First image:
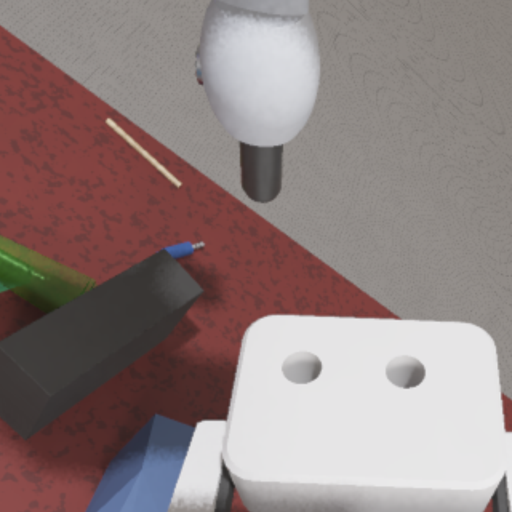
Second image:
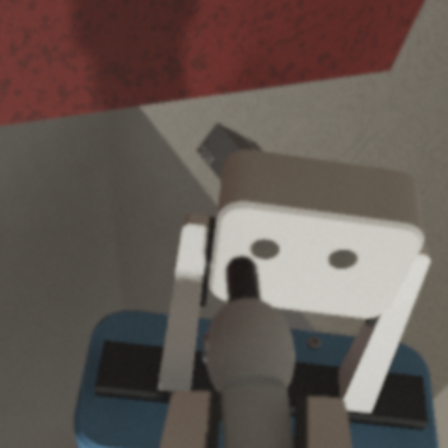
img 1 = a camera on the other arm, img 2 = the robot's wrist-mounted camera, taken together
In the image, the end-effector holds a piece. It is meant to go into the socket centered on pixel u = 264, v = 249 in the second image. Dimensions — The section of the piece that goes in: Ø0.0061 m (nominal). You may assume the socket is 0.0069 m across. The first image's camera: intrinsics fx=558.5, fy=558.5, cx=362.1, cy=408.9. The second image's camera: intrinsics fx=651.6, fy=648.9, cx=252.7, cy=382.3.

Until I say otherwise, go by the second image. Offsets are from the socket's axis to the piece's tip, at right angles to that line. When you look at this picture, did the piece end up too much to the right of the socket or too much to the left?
left

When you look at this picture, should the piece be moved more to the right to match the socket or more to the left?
right

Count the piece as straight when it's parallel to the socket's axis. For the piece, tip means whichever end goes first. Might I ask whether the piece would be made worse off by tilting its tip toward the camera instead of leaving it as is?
Yes

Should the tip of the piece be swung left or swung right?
It should be swung right.

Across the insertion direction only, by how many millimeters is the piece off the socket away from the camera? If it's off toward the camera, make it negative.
-18.6 mm
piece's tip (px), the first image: (261, 192)
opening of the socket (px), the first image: (302, 367)
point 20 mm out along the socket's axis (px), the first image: (291, 284)
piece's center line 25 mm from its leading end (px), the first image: (260, 15)
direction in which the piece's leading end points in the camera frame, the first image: [-0.15, 0.49, 0.86]
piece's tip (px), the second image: (240, 263)
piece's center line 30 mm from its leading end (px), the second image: (255, 411)
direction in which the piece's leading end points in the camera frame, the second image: [-0.09, -0.87, 0.49]
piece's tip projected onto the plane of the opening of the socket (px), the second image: (246, 183)
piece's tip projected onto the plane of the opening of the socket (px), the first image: (277, 287)

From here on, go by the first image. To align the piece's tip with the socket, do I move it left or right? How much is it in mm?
right, 2.2 mm
